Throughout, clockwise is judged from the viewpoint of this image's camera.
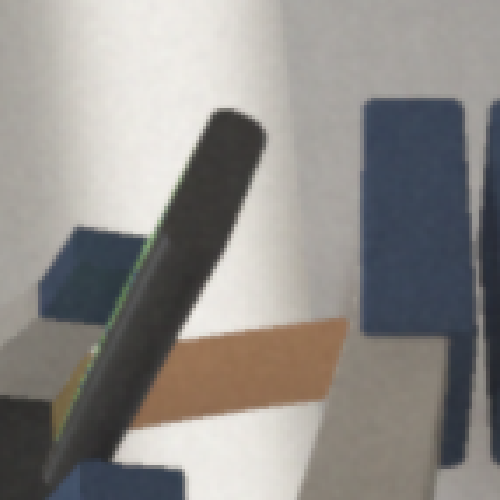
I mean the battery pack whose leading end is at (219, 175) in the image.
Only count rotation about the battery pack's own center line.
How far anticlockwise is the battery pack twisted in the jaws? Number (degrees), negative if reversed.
-25
